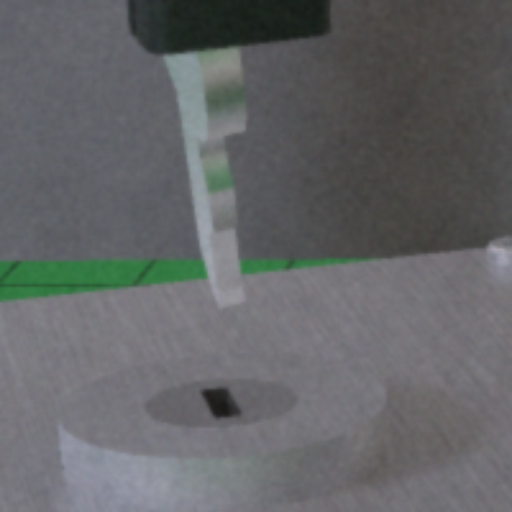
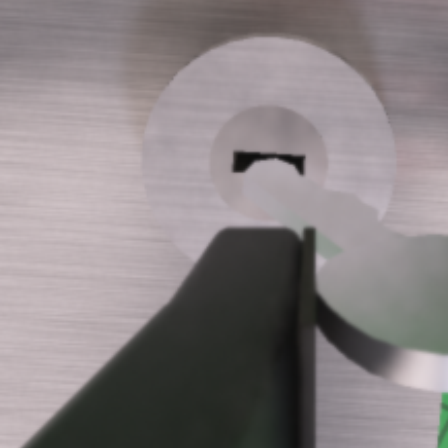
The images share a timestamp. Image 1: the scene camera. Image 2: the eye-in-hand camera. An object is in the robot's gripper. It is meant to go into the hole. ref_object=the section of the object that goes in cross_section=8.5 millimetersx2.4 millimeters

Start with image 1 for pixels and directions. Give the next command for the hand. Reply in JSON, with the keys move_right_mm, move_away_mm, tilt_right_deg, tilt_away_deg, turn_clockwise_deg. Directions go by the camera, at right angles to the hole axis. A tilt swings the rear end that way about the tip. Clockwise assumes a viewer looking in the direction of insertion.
{"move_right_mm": -1.4, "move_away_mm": -0.3, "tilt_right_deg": 3, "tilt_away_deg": 30, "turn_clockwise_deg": 4}
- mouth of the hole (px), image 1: (221, 403)
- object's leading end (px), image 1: (228, 295)
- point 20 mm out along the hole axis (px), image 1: (205, 199)
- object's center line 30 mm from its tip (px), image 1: (194, 62)
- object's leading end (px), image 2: (265, 169)
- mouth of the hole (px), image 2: (268, 163)
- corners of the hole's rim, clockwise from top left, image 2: (233, 150), (305, 155), (303, 176), (232, 172)
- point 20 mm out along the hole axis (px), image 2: (261, 201)
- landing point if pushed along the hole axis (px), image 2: (268, 152)
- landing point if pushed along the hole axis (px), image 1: (235, 401)
